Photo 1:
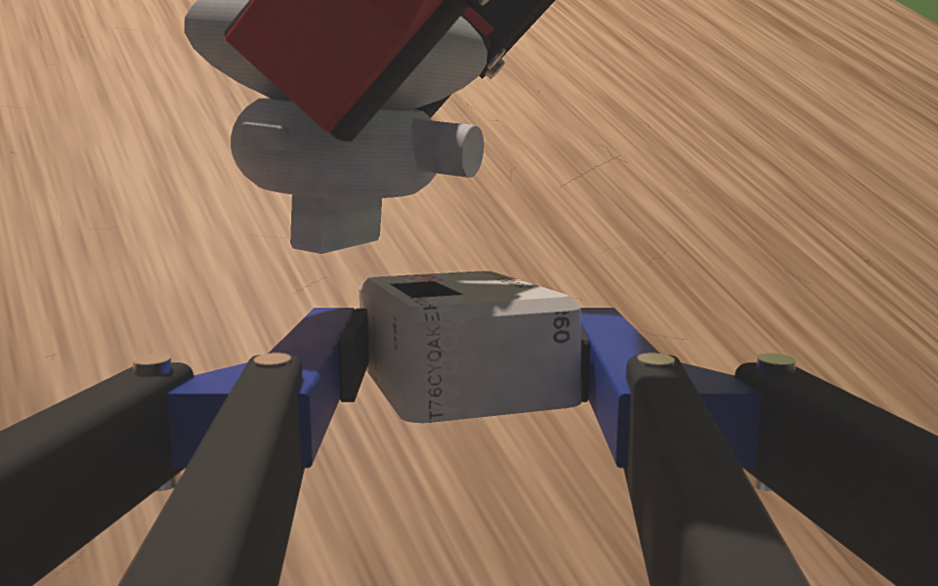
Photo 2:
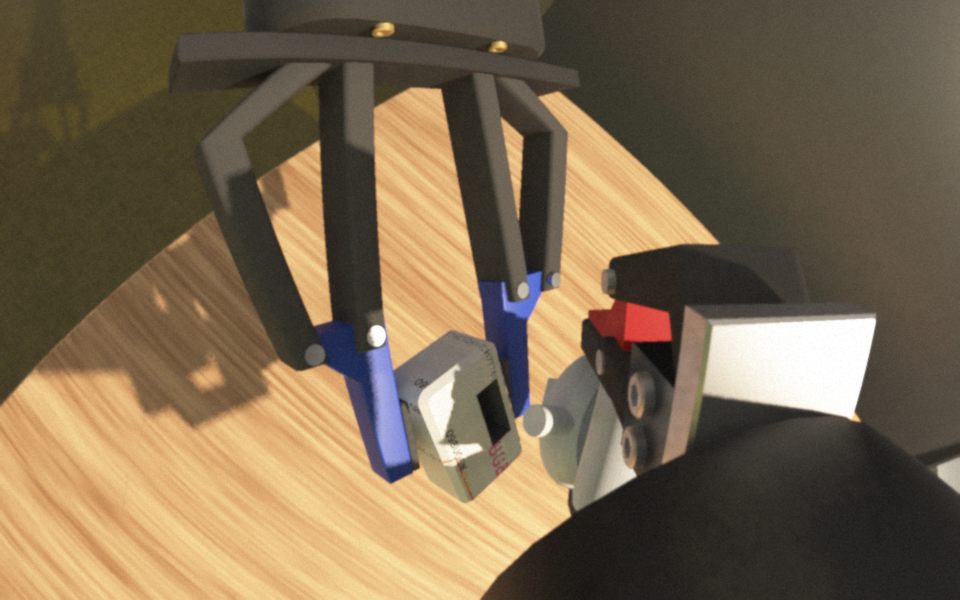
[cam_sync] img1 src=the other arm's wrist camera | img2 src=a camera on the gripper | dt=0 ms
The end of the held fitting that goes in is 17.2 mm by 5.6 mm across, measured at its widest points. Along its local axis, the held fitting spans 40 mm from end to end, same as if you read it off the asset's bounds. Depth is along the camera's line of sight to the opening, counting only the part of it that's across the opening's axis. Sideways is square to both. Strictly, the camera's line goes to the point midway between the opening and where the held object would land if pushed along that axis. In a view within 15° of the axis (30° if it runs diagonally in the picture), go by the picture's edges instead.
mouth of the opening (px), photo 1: (424, 288)
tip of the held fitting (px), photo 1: (337, 244)
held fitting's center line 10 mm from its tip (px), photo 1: (340, 182)
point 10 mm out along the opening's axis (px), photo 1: (422, 226)
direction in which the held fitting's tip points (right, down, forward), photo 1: [-0.09, 0.97, 0.24]
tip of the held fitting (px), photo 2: (547, 406)
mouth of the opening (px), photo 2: (494, 413)
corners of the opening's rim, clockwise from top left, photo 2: (476, 395), (496, 377), (511, 429), (492, 446)
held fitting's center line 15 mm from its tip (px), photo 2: (587, 421)
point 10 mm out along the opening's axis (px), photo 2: (521, 426)
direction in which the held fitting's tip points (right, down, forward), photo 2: [-0.60, -0.09, 0.80]
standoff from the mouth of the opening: 7.5 mm
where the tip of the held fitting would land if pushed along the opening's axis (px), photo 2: (527, 398)
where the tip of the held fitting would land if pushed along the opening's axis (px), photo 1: (339, 290)

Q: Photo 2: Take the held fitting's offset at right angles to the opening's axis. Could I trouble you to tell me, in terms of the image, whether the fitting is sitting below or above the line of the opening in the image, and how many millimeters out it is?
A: Above, 7.6 mm

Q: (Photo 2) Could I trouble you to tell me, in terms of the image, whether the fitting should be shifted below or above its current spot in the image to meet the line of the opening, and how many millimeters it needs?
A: Below, 7.6 mm

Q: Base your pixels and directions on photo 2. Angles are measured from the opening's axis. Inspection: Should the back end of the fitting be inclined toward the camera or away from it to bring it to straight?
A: The back end should be inclined 9° away from the camera.

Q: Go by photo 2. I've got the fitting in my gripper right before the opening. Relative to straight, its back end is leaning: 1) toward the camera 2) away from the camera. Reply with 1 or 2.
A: 1

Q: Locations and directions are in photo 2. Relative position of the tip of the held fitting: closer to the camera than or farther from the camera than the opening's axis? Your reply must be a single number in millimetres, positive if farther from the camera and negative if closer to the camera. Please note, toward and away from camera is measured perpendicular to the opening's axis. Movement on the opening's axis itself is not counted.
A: +11.7

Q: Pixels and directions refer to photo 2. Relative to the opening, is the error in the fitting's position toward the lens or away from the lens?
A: Away from the lens

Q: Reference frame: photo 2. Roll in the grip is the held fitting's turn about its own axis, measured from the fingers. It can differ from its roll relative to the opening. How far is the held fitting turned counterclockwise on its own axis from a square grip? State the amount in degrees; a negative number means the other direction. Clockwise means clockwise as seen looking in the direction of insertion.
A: -22

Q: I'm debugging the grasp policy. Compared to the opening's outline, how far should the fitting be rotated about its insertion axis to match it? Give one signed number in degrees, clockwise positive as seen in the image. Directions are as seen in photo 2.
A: -40°

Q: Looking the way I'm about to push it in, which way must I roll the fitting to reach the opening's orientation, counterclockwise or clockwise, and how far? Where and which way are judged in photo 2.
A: Counterclockwise, 40°.
